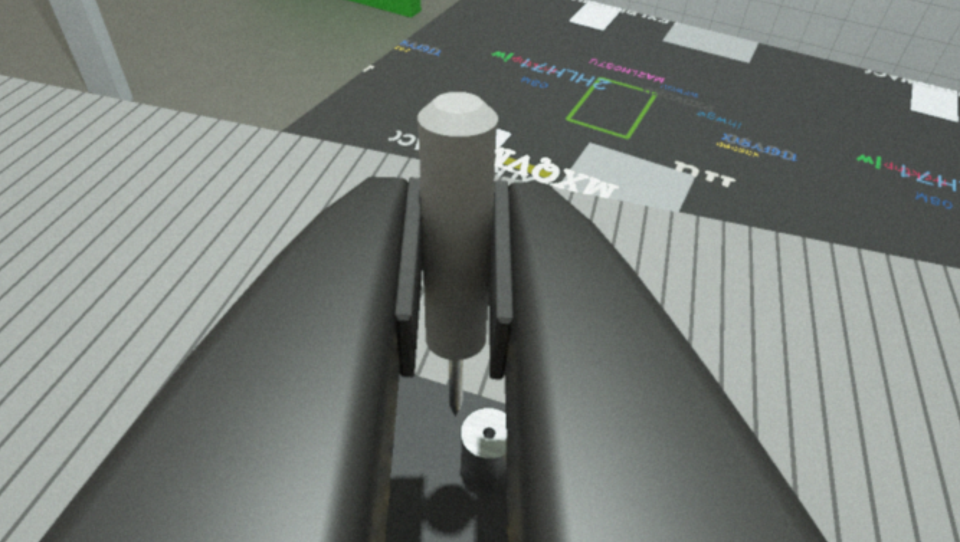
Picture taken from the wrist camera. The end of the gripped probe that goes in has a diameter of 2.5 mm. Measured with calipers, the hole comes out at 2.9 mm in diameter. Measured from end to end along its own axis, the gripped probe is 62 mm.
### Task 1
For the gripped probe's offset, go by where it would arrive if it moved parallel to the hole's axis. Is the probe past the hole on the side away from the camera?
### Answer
No
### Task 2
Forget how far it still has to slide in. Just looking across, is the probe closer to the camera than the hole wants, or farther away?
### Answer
closer
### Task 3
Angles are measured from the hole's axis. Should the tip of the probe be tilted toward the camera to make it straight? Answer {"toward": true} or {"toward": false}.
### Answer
{"toward": false}
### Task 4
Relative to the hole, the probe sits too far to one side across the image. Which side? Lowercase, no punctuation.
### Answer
left
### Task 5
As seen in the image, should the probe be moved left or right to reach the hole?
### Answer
Right
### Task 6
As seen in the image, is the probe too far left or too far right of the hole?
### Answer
Too far left
